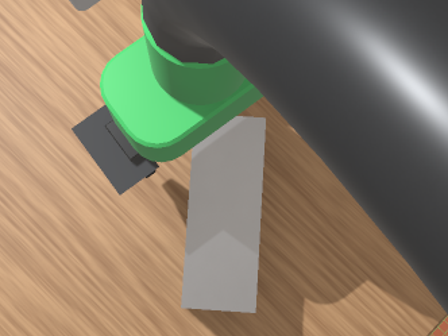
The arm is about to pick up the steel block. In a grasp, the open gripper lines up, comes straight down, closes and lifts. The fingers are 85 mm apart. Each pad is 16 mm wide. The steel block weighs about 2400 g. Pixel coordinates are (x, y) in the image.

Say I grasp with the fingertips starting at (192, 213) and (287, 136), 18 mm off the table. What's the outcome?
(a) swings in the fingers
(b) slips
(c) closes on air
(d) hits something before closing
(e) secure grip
d
